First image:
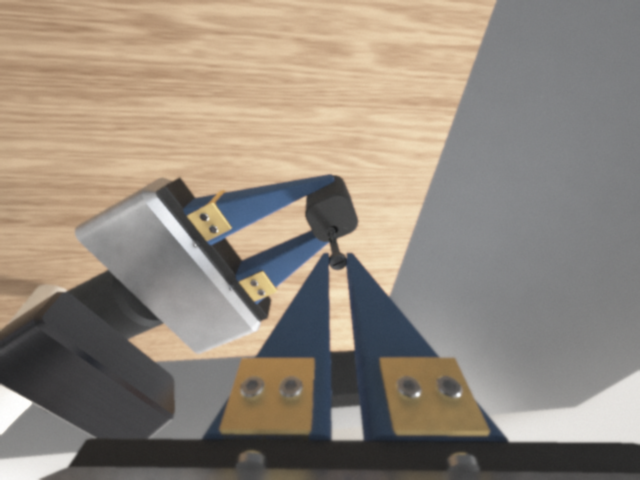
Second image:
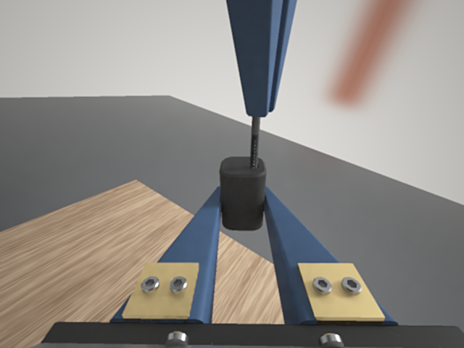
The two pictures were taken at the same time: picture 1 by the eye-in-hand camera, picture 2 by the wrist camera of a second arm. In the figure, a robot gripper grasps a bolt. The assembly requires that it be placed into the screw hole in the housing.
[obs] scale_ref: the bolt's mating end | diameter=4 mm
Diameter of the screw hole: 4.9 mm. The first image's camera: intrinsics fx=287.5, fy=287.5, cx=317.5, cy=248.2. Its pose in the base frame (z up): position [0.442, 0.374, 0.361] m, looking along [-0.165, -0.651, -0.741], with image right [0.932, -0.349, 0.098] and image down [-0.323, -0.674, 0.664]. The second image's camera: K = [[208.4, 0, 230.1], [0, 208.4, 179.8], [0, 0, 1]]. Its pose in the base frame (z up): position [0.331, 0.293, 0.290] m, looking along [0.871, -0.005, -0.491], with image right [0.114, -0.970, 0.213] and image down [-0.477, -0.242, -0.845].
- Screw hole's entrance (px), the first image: (333, 229)
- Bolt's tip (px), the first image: (330, 230)
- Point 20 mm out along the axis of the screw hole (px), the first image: (336, 249)
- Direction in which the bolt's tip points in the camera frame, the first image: [-0.06, -0.49, 0.87]
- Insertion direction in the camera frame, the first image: [-0.01, -0.49, 0.87]
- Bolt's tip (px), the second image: (253, 166)
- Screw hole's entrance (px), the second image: (254, 166)
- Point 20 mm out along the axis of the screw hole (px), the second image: (255, 126)
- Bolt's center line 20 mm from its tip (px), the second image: (255, 126)
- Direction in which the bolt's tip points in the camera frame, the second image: [-0.01, 0.90, 0.44]
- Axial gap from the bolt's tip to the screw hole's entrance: 0.2 mm
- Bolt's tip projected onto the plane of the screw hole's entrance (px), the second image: (253, 167)
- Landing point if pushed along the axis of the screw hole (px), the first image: (330, 230)
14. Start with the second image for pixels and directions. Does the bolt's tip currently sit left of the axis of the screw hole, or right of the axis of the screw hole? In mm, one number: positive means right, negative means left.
-0.3
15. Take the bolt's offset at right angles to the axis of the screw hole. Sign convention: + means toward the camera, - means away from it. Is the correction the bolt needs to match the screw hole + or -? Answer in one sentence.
The correction is -.
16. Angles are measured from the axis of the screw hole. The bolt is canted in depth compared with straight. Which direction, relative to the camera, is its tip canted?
Toward the camera
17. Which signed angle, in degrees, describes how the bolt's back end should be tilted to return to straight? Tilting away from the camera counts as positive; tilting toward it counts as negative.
-3°
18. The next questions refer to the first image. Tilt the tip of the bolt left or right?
Right
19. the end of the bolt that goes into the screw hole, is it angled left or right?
left
